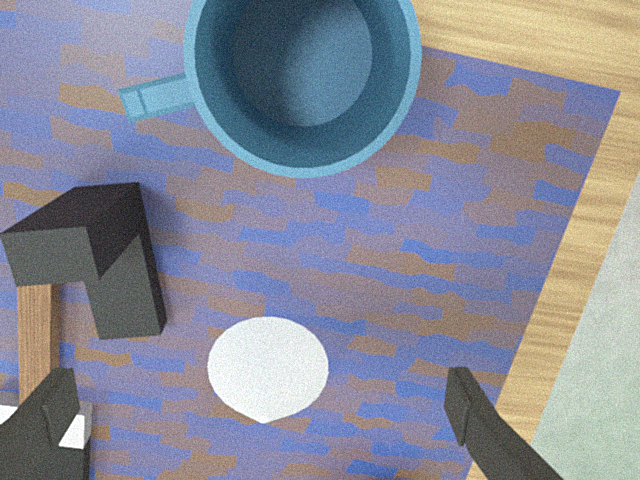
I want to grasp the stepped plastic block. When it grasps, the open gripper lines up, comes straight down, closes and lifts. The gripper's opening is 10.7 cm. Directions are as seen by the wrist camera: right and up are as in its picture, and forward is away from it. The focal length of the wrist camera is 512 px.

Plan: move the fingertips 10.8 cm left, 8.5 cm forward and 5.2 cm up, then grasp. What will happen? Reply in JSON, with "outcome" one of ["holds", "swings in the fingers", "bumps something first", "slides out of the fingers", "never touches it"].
{"outcome": "holds"}
